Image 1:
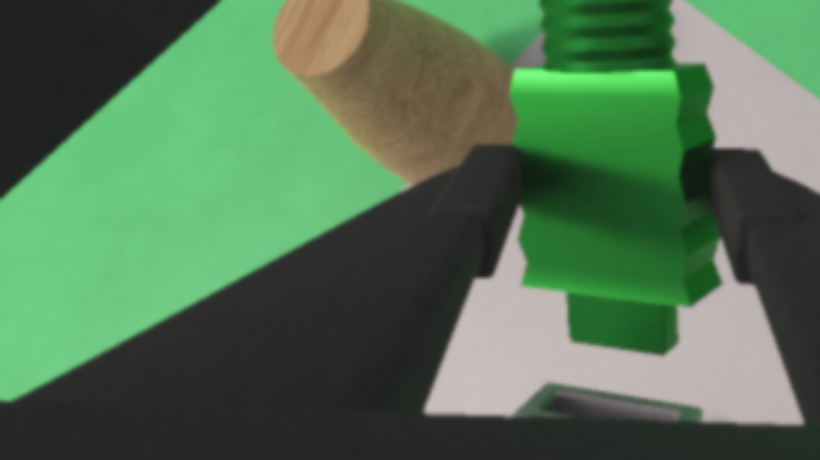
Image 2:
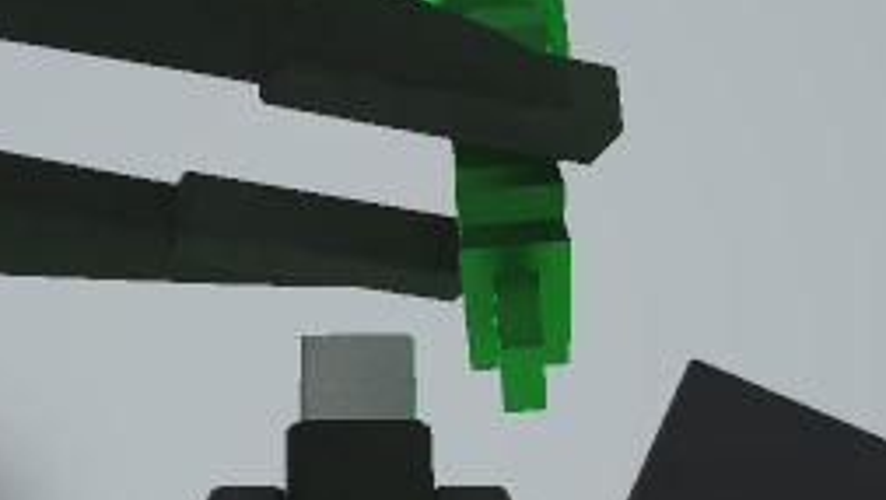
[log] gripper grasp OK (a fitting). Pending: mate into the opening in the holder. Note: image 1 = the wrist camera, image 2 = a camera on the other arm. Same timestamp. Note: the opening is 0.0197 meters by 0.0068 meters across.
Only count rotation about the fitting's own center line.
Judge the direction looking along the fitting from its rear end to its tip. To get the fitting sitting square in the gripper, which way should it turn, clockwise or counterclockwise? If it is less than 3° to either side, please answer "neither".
counterclockwise
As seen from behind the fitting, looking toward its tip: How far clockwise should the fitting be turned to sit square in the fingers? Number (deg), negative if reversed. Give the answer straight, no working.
-27.7
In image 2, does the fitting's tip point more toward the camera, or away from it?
toward
